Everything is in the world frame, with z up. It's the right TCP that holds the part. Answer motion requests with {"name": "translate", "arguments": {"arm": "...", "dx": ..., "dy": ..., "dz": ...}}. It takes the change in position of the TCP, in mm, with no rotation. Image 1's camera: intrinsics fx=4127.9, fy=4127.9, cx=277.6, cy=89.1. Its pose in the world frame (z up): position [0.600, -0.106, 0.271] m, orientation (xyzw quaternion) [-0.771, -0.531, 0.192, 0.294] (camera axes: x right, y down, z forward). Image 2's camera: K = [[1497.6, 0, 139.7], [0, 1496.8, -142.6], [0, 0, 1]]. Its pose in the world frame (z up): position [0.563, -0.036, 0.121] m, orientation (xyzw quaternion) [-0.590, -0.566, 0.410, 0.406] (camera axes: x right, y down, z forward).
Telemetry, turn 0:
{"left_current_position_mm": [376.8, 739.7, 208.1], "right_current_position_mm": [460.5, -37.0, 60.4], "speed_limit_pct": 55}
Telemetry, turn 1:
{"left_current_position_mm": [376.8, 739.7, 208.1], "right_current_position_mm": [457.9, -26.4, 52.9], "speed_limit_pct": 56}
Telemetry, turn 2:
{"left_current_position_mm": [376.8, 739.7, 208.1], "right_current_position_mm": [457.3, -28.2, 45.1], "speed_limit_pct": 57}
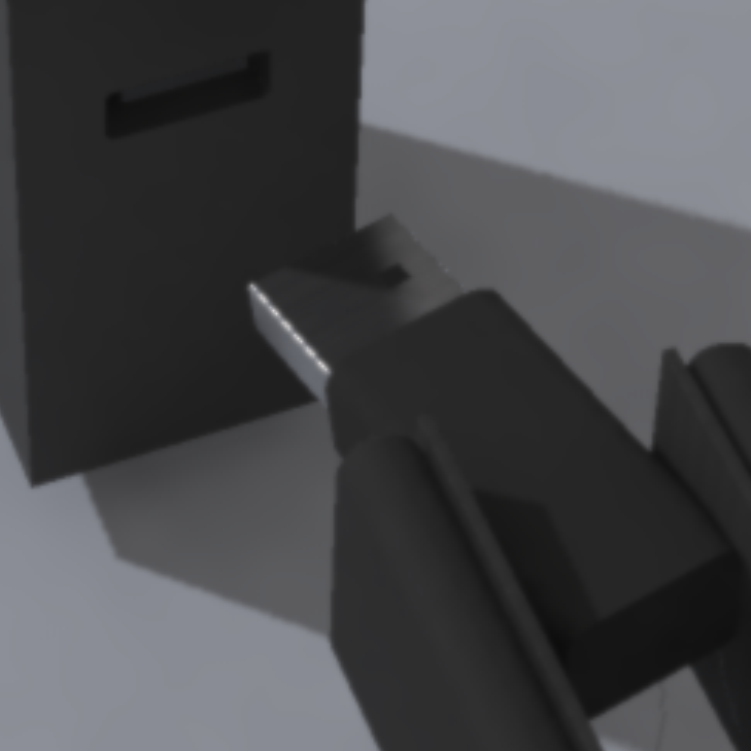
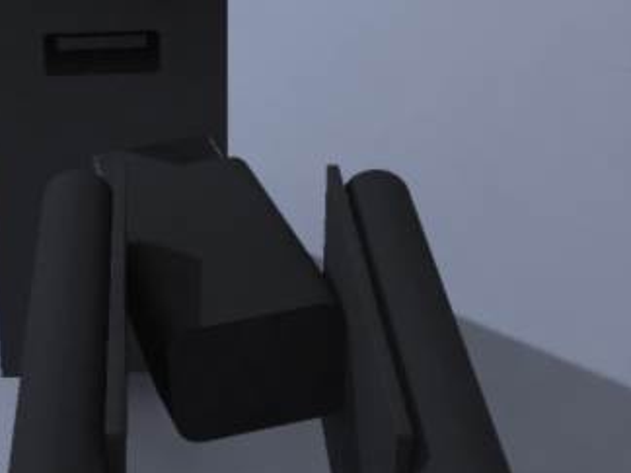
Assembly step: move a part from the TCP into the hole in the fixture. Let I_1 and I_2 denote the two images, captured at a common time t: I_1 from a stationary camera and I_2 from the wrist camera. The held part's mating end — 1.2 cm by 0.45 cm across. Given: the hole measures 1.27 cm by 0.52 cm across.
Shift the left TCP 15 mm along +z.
{"name": "translate", "arguments": {"arm": "left", "dx": 0.0, "dy": 0.0, "dz": 15.0}}
